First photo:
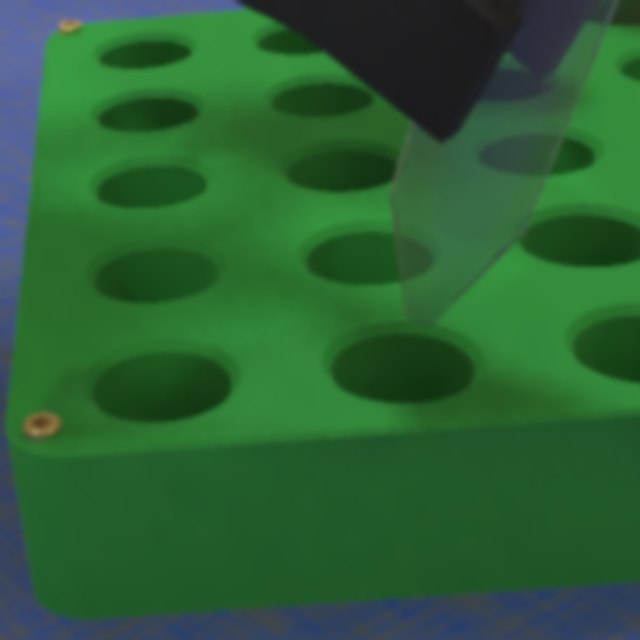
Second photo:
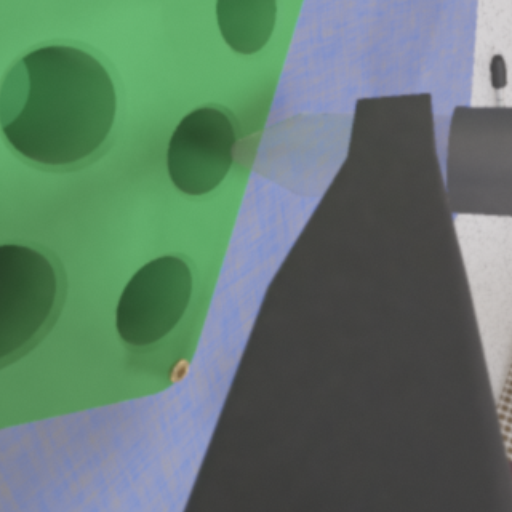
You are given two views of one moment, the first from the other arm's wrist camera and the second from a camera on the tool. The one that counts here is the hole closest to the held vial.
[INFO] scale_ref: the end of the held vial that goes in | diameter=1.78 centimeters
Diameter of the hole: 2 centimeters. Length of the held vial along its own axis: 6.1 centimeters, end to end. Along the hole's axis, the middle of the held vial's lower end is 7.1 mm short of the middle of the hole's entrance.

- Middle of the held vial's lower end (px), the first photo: (420, 314)
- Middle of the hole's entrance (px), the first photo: (402, 360)
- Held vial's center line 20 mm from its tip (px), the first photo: (468, 178)
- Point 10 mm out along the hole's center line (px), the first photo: (407, 293)
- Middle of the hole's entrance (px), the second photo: (207, 153)
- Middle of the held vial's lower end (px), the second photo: (236, 151)
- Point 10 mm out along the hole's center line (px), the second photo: (242, 162)
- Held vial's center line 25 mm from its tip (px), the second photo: (344, 155)
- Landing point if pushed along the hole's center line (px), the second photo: (212, 145)
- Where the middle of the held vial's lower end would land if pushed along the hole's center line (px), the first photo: (417, 362)

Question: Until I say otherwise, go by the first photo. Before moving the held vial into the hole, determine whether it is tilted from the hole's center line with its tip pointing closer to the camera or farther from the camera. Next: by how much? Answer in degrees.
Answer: 6° farther

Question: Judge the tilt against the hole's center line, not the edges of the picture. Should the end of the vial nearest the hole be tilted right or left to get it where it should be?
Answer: right

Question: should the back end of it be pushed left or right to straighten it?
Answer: left

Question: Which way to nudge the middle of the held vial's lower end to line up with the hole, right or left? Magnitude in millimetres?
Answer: 2 mm left

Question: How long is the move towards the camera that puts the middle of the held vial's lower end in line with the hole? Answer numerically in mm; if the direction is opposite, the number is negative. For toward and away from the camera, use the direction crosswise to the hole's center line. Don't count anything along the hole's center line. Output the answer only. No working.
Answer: 0

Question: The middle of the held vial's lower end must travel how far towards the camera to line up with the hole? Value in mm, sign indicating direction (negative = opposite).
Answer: 0

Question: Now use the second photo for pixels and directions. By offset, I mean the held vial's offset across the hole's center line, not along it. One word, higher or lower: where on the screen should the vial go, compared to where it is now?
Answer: lower

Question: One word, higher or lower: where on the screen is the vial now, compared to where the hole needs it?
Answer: higher
